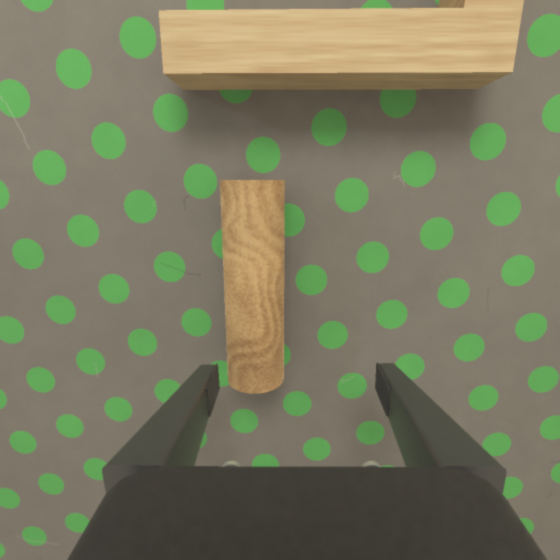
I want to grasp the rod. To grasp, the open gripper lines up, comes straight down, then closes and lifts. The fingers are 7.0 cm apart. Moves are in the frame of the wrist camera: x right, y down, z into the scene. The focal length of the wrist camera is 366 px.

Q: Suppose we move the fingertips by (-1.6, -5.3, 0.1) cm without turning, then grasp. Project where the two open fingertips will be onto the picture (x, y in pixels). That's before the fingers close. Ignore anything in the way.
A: (184, 259) and (340, 256)

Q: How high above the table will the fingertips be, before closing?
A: 1.7 cm

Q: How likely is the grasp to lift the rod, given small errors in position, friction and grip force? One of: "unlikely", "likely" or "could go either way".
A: could go either way
